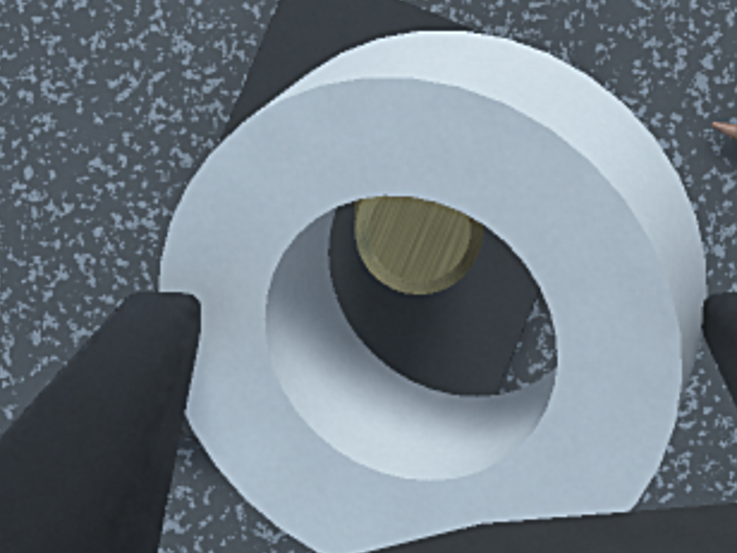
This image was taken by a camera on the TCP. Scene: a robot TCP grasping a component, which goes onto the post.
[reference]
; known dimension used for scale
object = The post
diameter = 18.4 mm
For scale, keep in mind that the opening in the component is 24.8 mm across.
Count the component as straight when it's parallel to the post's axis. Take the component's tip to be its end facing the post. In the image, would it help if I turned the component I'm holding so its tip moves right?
No

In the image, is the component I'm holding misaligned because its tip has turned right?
Yes

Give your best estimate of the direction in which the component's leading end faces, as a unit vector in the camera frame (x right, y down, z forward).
[0.31, -0.23, 0.92]

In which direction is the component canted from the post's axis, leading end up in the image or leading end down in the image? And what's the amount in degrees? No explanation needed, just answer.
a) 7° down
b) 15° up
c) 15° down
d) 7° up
b

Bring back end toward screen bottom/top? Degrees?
Toward screen top, 15°

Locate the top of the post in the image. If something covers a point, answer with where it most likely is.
(419, 231)

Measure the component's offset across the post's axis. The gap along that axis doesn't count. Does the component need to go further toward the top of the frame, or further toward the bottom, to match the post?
Further toward the bottom

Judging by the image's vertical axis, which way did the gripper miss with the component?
Up

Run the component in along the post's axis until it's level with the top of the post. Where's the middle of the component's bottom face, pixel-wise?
(418, 201)

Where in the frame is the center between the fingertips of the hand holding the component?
(451, 316)

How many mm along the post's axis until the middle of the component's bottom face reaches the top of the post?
Hard to tell from nearly end-on: roughly 71 to 97 mm. A side view would settle it.

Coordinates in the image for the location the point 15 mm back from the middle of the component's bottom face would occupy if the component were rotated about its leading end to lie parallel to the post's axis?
(469, 288)

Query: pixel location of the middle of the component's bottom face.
(458, 269)

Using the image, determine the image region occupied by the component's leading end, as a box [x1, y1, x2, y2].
[230, 30, 707, 492]
